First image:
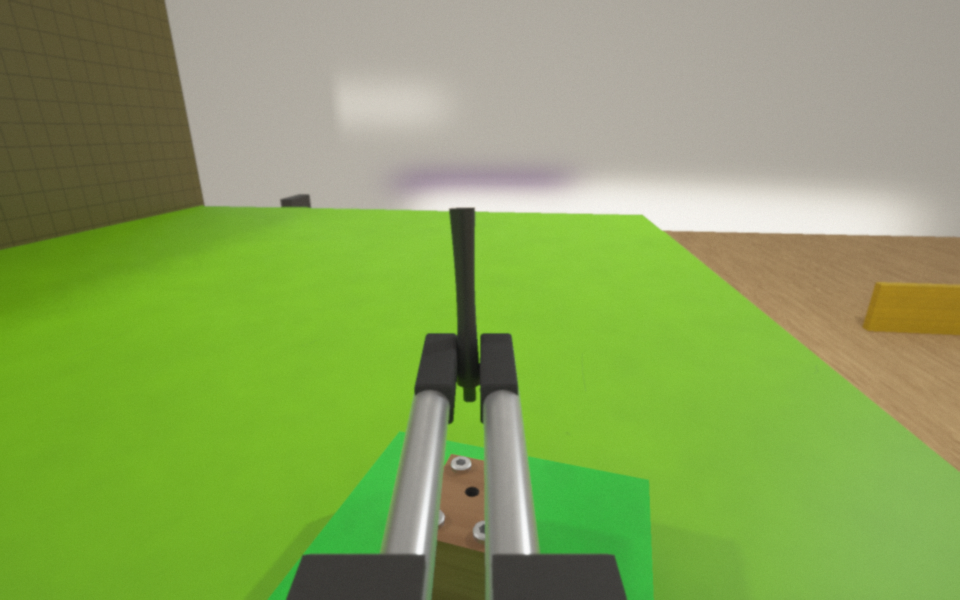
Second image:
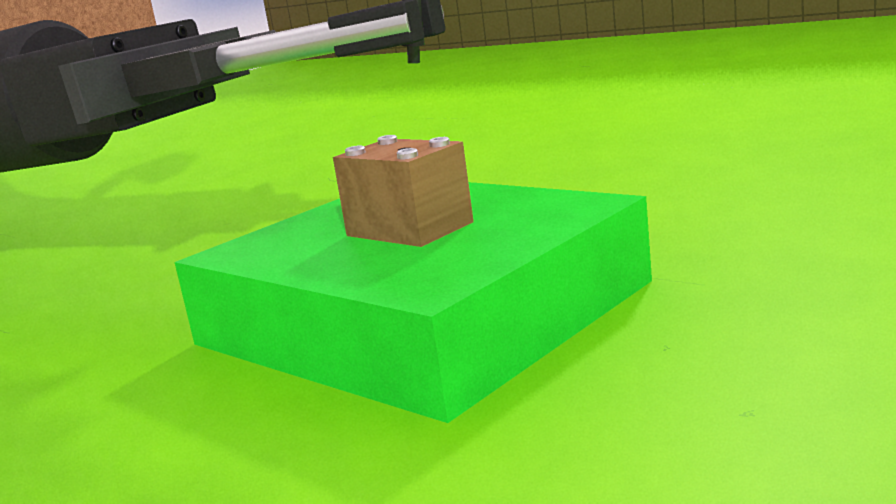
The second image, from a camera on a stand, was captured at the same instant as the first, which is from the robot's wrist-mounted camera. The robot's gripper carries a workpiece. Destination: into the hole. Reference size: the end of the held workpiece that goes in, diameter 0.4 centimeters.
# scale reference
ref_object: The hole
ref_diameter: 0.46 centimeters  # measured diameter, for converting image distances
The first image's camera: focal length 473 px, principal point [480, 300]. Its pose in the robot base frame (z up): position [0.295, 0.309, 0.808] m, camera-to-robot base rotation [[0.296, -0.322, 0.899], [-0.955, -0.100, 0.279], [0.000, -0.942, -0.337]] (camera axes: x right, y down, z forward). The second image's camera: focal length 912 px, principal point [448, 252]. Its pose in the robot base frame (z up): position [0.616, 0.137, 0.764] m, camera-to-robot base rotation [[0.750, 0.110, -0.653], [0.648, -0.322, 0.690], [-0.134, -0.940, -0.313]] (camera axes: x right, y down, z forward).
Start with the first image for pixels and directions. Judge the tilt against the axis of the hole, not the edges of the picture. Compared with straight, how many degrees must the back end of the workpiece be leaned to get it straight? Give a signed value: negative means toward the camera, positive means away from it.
-6°

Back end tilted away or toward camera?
away

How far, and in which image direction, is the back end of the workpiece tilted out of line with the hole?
2° to the left

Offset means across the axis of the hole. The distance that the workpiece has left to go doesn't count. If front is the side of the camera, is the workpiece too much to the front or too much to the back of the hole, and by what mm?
Too much to the back, 8 mm.

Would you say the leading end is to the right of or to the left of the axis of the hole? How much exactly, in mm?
0 mm
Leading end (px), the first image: [469, 399]
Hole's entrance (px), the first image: [472, 491]
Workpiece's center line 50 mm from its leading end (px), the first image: [463, 233]
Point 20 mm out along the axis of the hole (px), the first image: [471, 436]
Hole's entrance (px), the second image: [404, 148]
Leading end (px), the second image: [413, 62]
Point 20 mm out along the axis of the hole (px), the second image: [395, 88]
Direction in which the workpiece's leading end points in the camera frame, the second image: [0.03, 0.95, 0.33]
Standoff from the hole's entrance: 28 mm
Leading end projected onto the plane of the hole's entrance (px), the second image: [426, 147]
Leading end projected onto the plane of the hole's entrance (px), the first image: [470, 474]
